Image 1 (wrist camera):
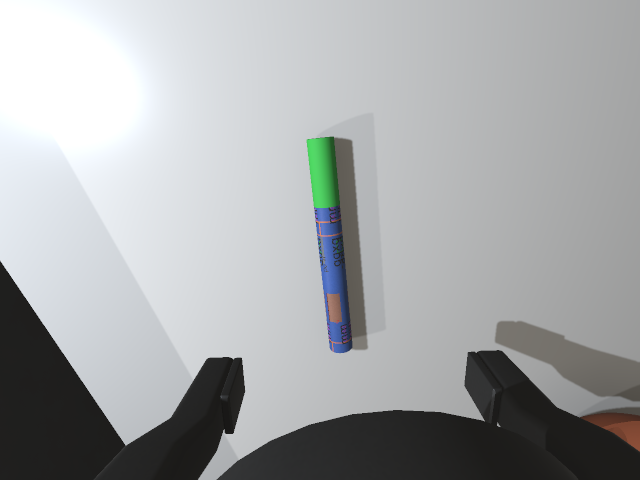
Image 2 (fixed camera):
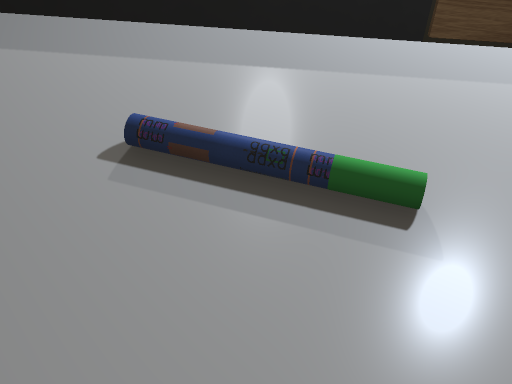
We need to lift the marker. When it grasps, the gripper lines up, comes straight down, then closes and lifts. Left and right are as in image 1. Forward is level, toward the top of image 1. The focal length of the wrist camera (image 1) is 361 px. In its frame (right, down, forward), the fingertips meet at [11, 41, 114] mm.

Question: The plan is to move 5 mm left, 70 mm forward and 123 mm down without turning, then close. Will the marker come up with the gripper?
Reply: Yes.
